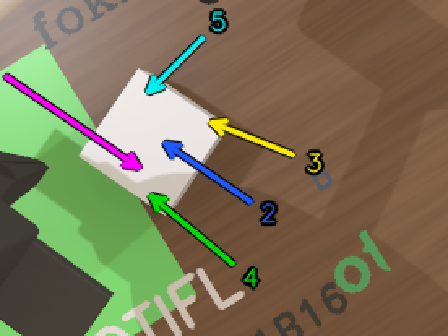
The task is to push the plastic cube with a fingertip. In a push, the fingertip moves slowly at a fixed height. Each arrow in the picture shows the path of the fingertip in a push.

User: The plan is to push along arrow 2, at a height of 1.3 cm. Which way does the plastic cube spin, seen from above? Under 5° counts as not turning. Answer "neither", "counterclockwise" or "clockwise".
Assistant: neither
